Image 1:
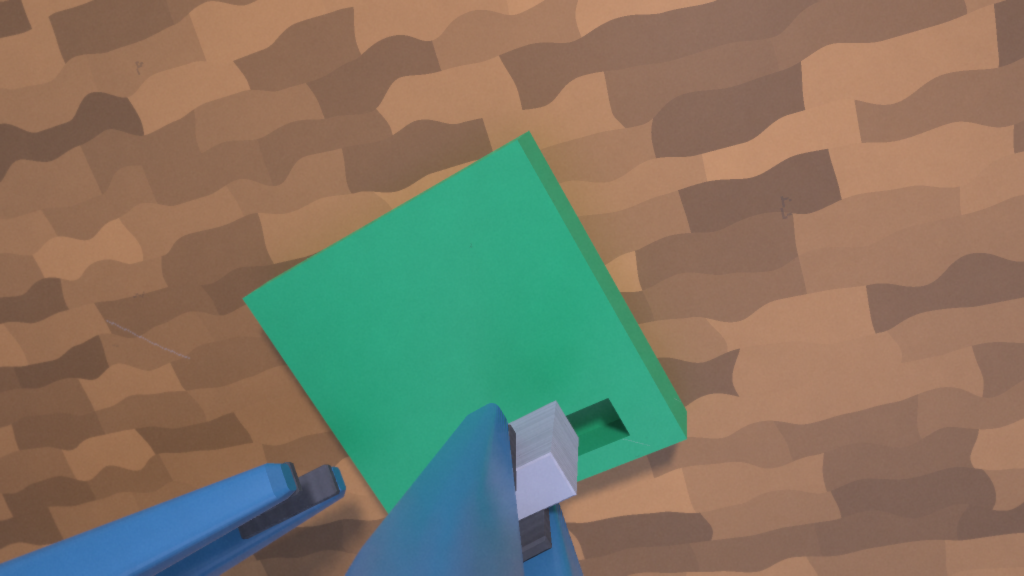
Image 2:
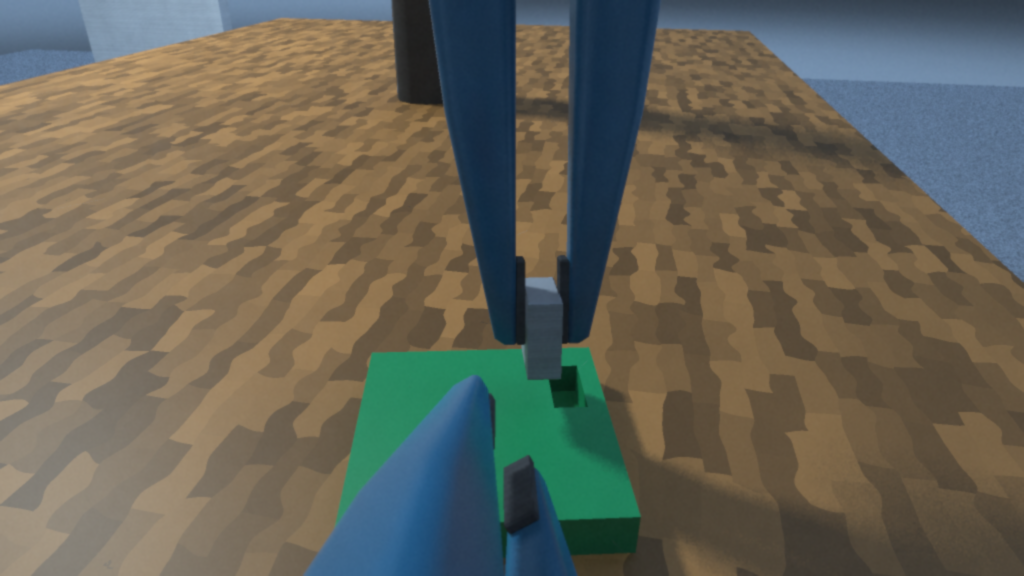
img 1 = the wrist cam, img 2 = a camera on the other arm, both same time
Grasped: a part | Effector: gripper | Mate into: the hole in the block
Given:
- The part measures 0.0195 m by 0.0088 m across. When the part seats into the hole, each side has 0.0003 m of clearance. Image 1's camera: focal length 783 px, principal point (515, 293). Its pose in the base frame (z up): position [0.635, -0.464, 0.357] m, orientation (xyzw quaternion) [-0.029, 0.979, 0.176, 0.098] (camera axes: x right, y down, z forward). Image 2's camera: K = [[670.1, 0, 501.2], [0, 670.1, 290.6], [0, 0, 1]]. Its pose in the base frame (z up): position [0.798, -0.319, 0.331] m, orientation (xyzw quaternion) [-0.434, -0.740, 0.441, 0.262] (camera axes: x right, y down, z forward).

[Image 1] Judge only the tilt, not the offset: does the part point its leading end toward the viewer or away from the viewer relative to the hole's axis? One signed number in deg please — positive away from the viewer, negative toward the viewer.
6

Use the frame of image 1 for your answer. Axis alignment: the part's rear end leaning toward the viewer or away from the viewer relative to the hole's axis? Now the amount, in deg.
6° toward

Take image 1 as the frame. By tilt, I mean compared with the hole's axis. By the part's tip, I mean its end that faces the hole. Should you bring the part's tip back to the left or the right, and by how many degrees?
The right, 5°

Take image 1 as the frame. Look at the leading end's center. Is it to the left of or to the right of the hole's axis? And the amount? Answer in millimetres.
10 mm left

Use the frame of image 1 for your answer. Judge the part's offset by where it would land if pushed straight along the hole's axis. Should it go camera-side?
No.

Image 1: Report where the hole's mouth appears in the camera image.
(576, 434)

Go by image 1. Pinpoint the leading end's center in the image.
(523, 439)

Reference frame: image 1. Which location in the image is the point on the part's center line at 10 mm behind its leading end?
(518, 464)

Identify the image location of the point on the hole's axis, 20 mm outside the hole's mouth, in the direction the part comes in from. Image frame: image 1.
(562, 488)

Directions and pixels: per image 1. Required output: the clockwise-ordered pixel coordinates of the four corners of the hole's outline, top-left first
(524, 433), (608, 397), (630, 435), (546, 469)

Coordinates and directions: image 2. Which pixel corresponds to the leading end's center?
(540, 363)

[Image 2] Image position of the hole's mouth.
(566, 385)

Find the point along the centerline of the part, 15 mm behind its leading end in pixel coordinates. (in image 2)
(541, 313)

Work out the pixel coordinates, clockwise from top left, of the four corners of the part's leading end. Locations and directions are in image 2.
(521, 348), (551, 347), (561, 379), (527, 380)

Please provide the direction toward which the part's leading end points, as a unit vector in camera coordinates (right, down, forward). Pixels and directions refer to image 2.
[0.01, 0.94, 0.35]

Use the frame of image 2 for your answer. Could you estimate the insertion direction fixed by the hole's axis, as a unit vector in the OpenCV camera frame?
[0.00, 0.88, 0.47]

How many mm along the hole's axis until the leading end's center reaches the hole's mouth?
12 mm

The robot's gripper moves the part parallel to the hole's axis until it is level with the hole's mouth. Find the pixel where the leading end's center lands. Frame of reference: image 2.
(538, 397)

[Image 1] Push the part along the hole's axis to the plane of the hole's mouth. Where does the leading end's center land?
(534, 410)

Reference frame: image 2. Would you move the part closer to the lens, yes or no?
No
